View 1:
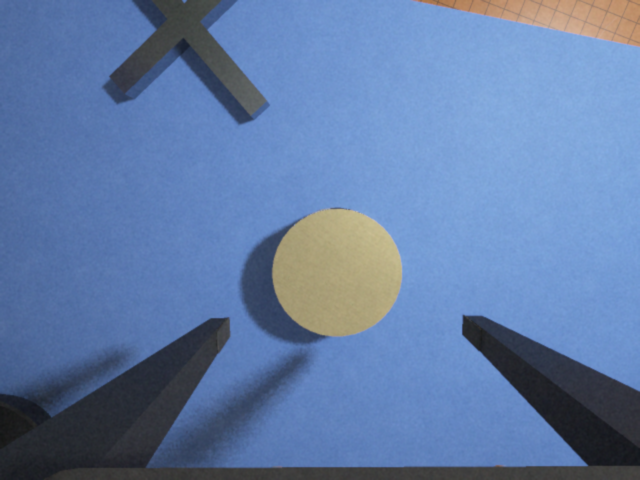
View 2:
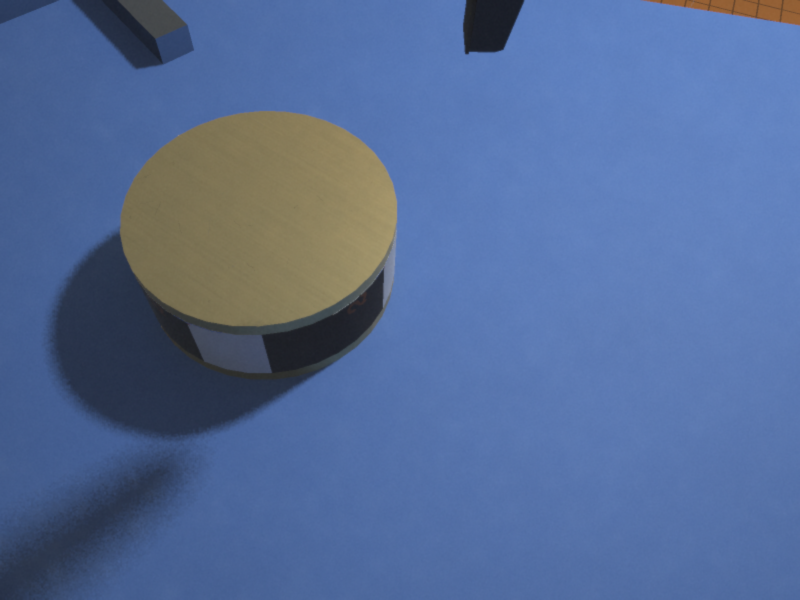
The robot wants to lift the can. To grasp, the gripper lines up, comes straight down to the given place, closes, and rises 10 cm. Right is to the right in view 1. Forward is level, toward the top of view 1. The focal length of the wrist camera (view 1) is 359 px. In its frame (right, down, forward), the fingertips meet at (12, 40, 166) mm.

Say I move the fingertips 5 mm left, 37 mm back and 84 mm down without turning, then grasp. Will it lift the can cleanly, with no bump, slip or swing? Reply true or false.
false

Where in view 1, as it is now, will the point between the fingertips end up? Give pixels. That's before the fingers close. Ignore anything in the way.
(331, 333)

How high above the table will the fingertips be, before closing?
22 mm

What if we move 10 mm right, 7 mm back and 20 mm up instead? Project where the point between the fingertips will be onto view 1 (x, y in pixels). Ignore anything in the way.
(373, 359)

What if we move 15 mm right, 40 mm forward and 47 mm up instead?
(402, 255)

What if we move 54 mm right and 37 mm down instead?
(438, 302)

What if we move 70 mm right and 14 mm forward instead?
(499, 296)

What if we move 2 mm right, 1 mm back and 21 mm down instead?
(346, 313)

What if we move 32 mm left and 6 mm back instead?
(276, 337)

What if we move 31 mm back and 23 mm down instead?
(341, 365)

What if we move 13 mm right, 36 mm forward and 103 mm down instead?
(354, 228)
